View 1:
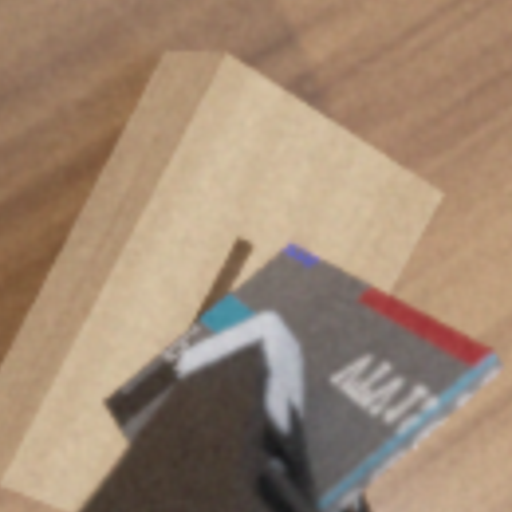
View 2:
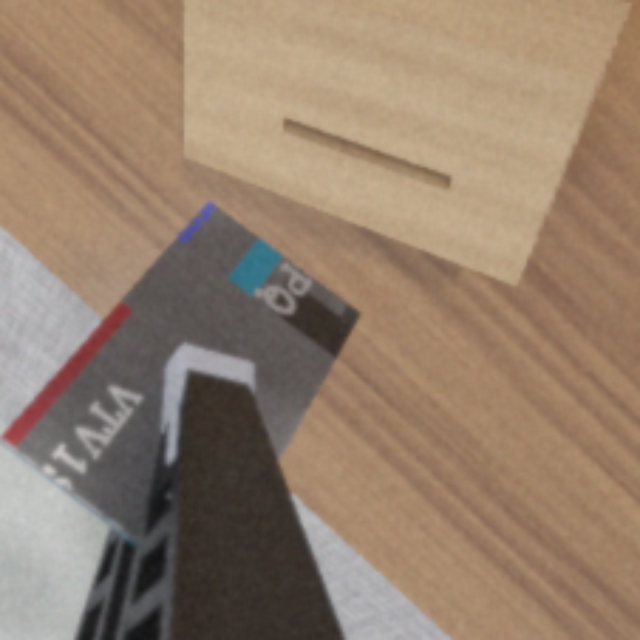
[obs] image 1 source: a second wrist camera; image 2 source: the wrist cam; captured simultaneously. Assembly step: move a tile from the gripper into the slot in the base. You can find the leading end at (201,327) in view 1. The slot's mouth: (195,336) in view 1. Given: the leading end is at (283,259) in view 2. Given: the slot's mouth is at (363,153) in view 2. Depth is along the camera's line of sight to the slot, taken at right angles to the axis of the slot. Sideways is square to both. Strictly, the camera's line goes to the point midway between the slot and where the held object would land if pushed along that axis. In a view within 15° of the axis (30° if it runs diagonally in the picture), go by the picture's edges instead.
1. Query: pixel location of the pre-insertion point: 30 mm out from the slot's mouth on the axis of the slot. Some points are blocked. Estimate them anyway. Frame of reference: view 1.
(263,390)
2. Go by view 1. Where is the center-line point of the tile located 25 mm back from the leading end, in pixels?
(260,381)
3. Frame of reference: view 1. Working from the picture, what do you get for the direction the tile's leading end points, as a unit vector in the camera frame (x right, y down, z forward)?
[-0.33, -0.30, 0.89]
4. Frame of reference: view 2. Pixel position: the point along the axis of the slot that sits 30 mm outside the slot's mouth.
(290,243)
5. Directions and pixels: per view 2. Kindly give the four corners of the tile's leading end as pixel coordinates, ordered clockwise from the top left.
(209,199), (362,312), (355,319), (205,207)
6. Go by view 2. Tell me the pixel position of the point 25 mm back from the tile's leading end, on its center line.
(212,358)
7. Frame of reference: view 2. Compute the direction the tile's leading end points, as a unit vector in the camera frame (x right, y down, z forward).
[0.45, -0.59, 0.67]
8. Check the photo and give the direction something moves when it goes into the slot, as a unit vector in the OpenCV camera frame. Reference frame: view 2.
[0.47, -0.56, 0.68]
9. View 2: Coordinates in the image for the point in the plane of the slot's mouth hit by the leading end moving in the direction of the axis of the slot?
(340,188)
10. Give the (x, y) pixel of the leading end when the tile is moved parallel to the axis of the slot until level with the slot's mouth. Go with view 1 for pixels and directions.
(152,289)
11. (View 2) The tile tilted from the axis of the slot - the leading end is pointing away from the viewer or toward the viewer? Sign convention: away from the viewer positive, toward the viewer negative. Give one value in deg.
-1
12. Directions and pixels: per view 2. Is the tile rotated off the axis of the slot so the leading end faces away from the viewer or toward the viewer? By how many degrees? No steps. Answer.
toward, 1°
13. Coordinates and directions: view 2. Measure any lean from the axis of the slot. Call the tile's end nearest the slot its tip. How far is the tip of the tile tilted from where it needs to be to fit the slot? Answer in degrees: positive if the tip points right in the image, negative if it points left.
-2°
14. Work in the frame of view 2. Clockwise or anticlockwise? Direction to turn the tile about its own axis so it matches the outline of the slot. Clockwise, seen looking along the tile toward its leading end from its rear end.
anticlockwise
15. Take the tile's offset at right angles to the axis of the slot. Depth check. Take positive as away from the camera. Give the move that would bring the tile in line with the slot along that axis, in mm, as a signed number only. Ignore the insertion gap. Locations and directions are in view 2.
-10.3
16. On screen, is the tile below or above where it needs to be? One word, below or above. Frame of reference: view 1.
above
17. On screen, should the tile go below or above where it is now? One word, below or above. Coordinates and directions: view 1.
below
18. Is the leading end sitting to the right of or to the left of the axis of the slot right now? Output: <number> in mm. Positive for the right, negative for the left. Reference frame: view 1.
-6.6
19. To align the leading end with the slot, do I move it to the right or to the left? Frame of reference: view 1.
right
